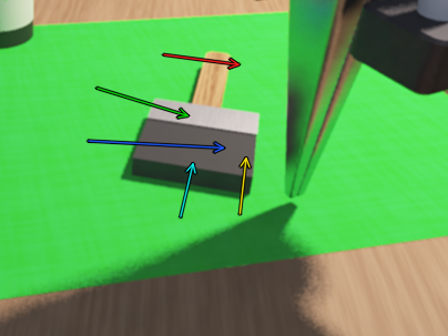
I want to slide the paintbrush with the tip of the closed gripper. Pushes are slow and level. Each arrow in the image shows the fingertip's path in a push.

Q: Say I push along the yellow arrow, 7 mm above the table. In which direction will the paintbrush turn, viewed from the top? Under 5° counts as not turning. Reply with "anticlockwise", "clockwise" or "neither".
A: anticlockwise
